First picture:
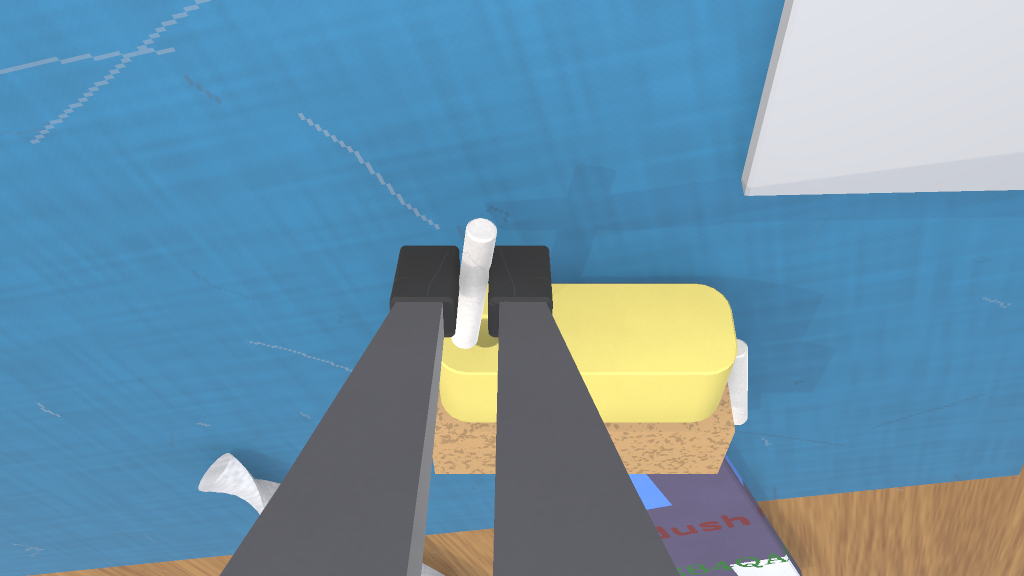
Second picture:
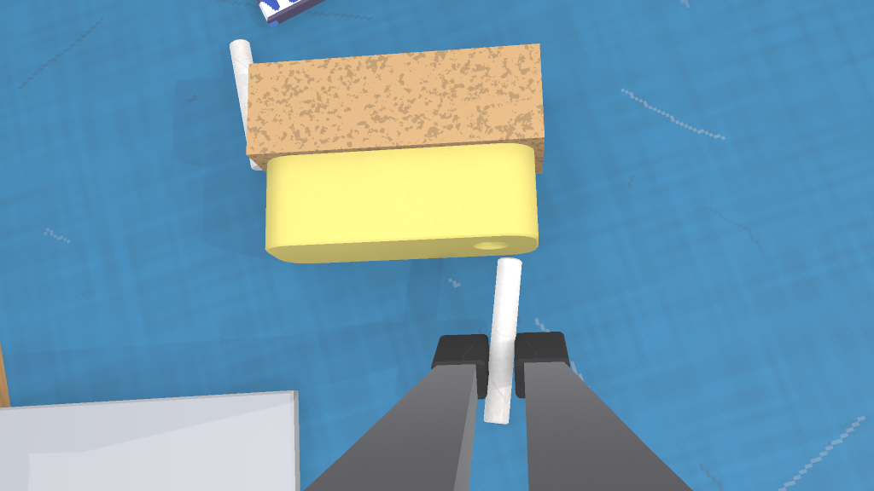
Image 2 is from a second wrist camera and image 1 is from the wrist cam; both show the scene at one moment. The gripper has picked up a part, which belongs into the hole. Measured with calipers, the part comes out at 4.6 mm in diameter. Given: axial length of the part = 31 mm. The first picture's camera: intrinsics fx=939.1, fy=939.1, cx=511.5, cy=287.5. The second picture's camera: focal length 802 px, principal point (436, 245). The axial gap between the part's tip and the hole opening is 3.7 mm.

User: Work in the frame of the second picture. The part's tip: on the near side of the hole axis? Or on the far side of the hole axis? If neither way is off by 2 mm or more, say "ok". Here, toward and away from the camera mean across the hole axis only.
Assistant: Near side
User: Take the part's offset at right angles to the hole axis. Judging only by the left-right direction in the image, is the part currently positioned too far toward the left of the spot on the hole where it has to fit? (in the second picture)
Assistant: No
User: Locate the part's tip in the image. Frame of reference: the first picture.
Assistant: (464, 338)
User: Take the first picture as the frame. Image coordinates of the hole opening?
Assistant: (485, 330)
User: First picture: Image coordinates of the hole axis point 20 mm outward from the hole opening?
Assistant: (482, 263)
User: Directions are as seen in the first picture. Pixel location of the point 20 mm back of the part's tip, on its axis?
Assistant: (474, 271)
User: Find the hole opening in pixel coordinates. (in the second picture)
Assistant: (491, 245)
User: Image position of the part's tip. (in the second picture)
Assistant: (510, 259)
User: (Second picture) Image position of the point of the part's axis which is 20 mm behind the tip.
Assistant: (501, 363)
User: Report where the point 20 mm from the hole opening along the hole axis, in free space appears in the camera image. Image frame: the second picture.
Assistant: (495, 346)
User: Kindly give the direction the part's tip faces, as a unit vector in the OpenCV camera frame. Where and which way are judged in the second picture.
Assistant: [0.10, -0.97, 0.20]
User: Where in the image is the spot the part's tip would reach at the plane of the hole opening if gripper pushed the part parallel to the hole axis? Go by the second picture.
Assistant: (509, 240)
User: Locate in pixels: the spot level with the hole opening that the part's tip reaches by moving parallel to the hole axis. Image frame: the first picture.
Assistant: (465, 349)
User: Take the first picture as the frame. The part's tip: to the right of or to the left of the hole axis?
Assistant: Left
